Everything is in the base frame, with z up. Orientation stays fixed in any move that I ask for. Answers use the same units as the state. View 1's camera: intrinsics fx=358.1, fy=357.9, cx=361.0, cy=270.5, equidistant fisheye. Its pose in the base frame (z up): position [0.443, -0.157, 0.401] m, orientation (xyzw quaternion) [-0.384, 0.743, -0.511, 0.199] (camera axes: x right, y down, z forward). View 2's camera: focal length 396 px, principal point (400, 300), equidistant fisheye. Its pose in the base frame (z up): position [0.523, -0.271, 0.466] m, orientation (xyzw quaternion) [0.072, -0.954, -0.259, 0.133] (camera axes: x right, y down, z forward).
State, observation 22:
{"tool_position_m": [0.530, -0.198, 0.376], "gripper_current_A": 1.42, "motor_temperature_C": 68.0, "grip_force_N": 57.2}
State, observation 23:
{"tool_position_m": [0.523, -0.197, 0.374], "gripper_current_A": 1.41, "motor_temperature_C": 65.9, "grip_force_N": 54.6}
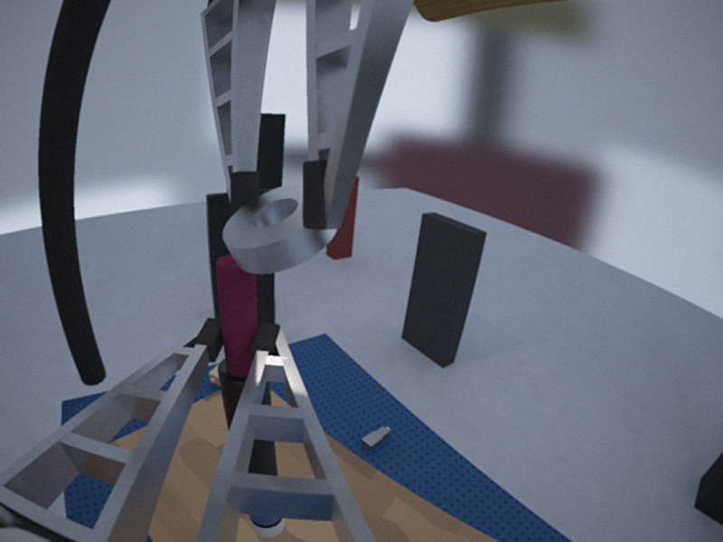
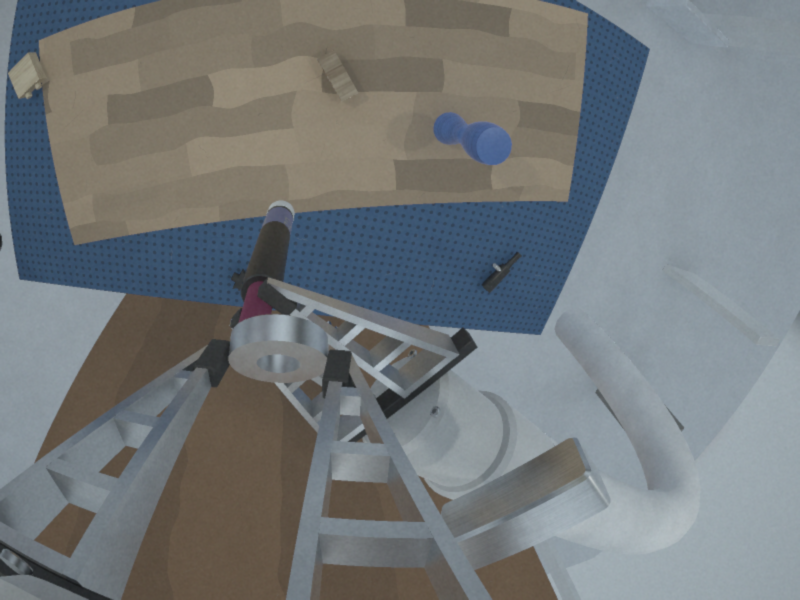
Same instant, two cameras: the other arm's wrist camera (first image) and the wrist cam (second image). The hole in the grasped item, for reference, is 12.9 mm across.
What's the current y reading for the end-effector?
-0.197
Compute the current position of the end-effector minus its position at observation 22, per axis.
[-0.007, 0.001, -0.002]
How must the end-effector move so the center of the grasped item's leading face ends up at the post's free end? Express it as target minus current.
[0.010, 0.011, -0.009]
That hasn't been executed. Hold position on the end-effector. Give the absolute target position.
[0.523, -0.197, 0.374]
